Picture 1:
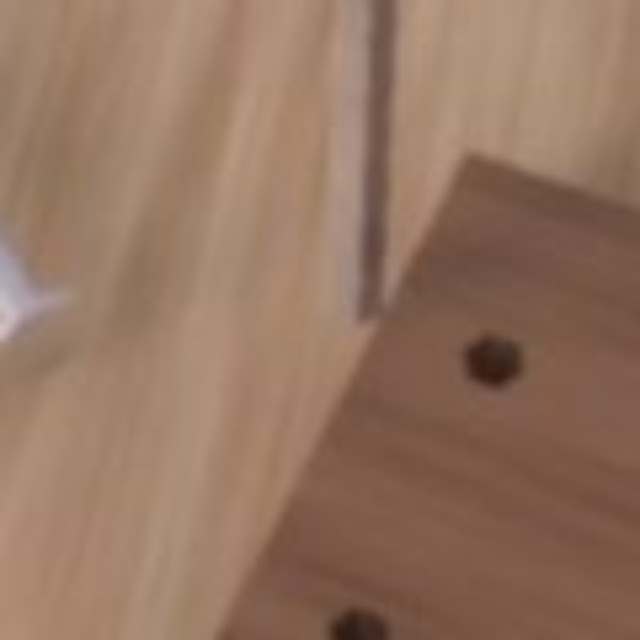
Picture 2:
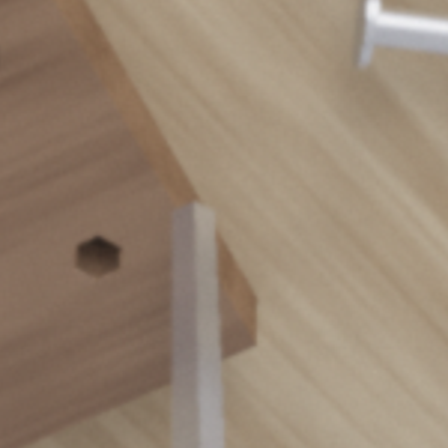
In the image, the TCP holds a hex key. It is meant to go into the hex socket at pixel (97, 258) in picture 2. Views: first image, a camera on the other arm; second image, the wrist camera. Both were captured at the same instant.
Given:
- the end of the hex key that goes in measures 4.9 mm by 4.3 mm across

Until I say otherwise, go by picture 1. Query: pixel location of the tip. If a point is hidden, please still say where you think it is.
[354, 306]
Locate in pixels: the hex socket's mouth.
[494, 360]
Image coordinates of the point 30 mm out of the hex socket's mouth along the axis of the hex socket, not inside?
[490, 146]
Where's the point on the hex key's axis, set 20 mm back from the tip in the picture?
[361, 136]
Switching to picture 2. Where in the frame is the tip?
[192, 218]
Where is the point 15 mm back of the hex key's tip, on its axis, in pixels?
[195, 322]
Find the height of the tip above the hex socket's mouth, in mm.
2.3
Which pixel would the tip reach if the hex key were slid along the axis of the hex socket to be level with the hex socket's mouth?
[193, 206]
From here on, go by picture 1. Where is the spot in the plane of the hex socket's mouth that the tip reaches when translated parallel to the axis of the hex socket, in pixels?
[355, 321]
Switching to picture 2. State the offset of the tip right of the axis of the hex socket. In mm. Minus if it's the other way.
9.1
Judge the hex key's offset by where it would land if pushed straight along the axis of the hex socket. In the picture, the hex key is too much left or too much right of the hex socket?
Too much right
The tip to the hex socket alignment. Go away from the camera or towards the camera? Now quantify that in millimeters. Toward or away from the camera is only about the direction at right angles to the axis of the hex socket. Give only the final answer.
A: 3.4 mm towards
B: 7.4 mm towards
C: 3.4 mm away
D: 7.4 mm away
D
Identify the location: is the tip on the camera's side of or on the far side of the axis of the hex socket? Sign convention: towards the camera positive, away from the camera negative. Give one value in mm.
7.4
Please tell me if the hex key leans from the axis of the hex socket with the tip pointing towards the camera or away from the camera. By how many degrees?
8° towards
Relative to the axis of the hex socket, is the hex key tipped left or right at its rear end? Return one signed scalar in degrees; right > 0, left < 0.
5
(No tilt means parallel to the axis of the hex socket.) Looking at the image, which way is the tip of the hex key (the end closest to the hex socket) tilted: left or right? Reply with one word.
left
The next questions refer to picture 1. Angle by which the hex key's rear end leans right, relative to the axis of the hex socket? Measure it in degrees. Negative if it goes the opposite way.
4
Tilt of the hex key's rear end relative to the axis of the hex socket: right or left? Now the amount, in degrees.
4° right
